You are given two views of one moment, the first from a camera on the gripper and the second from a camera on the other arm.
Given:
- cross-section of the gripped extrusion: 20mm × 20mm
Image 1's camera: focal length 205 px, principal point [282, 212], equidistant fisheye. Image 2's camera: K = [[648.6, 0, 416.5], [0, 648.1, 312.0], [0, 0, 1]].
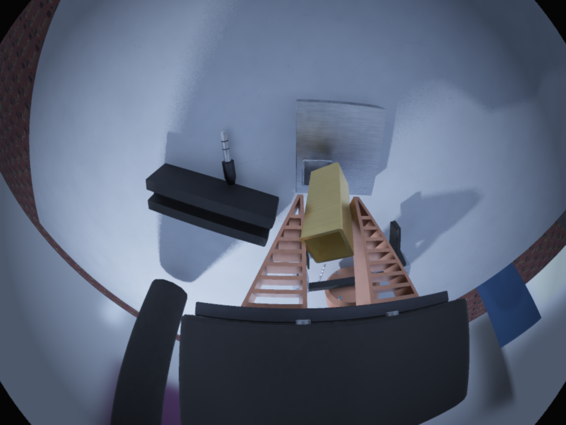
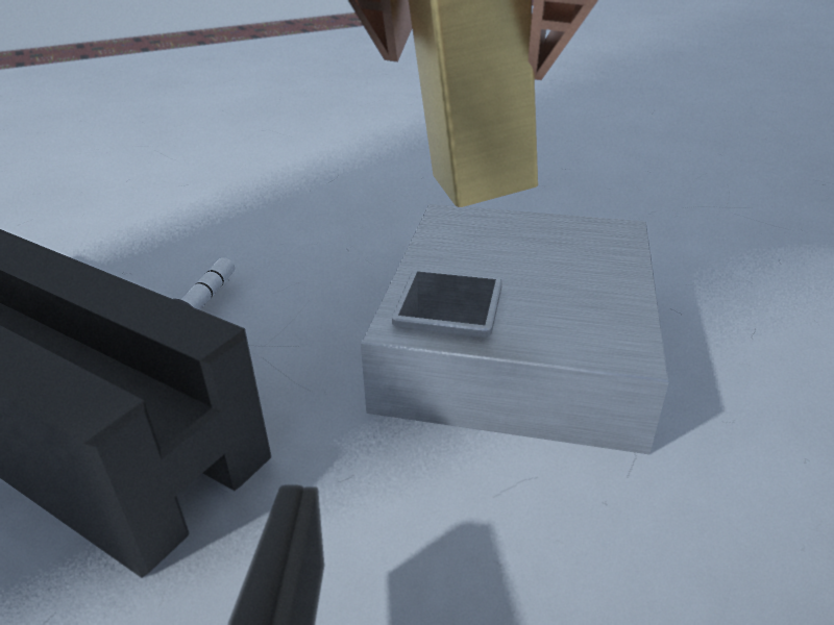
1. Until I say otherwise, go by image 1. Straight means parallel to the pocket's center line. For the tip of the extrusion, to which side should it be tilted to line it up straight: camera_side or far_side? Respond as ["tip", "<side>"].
["tip", "far_side"]

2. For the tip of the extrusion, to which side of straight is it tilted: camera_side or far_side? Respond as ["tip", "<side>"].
["tip", "camera_side"]

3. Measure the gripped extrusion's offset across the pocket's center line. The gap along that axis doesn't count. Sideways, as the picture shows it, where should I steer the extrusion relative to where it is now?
Further left

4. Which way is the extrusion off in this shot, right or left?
It's off to the right.

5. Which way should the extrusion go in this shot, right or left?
It should go left.

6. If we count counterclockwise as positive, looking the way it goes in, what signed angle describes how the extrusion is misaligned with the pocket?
28°

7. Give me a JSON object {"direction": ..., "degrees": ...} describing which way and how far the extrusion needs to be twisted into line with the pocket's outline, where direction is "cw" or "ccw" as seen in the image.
{"direction": "cw", "degrees": 28}

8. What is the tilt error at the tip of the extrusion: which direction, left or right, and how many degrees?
Right, 7°

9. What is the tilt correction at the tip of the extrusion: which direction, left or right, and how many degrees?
Left, 7°

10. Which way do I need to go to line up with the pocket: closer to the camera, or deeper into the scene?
Deeper into the scene.

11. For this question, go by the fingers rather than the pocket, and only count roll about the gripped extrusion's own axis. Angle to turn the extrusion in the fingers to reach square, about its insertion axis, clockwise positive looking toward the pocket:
+32°

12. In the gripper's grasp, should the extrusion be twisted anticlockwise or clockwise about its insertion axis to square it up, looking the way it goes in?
Clockwise

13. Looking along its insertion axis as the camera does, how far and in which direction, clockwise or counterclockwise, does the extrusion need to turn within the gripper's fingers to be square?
It needs to turn 32° clockwise in the fingers.
